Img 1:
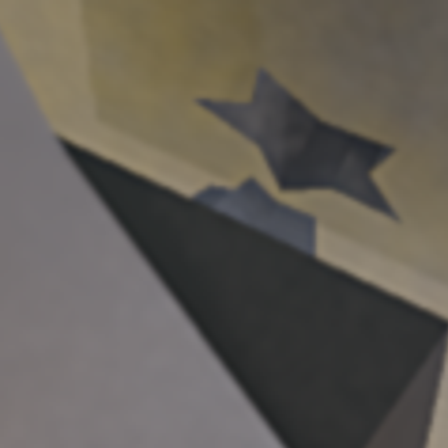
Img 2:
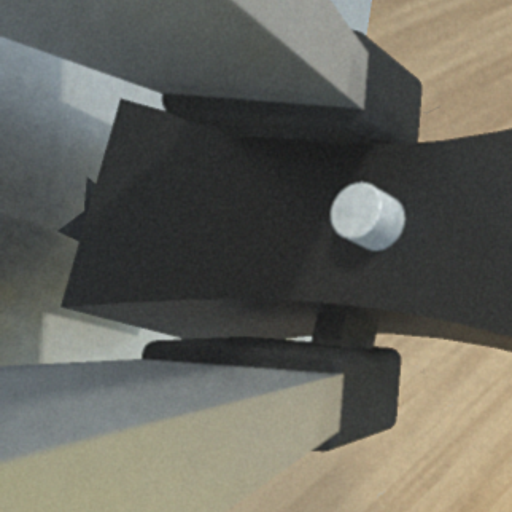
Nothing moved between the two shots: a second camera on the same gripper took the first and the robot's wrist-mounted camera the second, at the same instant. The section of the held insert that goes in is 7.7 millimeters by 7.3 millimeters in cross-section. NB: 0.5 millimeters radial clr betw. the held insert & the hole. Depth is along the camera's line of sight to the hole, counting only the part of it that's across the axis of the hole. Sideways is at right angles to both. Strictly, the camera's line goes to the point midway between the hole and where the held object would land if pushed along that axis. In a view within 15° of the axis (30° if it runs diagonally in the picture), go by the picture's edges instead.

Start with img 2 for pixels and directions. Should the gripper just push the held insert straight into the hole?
Not yet. Twist the held insert 5.8 degrees counterclockwise, as seen from its tail end. Then guide it straight in.
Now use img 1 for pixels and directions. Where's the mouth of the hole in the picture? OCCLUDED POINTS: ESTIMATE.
(306,147)
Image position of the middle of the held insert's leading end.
(268,211)
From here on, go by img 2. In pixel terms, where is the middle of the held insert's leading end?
(135,230)
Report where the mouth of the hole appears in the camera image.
(107,226)
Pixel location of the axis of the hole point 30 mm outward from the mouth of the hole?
(373,241)
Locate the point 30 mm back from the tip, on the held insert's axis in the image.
(404,246)
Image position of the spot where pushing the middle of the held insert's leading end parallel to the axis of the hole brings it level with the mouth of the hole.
(108,228)
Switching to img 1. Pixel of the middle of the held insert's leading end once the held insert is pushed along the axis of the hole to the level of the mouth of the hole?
(301,146)
